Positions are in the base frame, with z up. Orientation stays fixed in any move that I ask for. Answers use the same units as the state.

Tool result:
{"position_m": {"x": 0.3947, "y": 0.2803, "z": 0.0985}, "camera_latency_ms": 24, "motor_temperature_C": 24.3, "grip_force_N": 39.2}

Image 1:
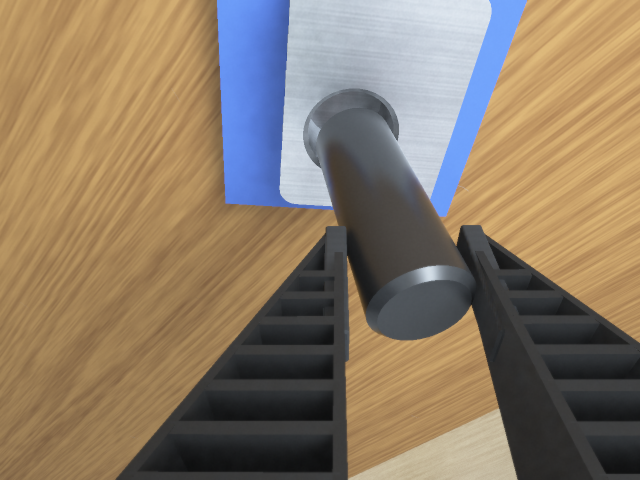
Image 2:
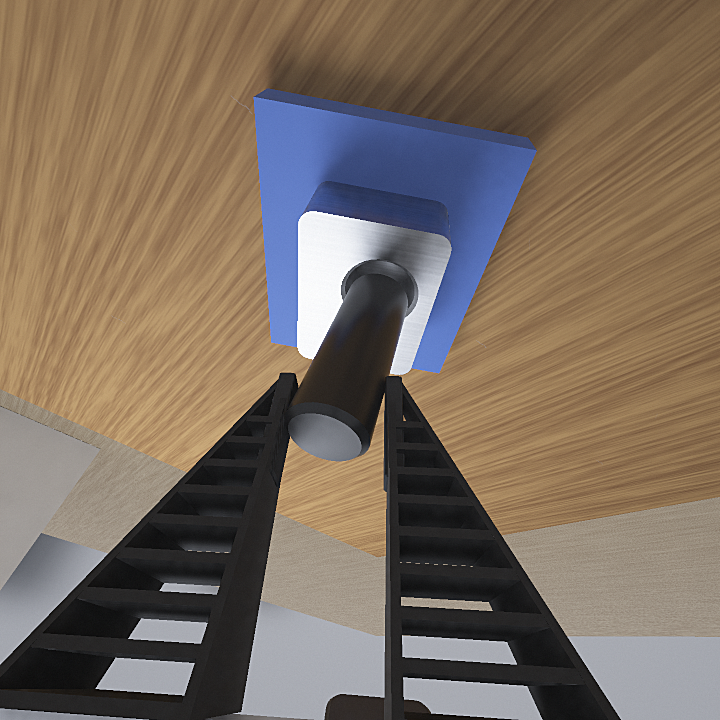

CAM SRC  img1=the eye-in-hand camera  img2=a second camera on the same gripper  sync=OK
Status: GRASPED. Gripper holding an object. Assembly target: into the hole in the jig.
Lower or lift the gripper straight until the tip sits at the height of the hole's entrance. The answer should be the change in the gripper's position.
{"x": 0.0000, "y": 0.0000, "z": -0.0030}

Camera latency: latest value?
24 ms
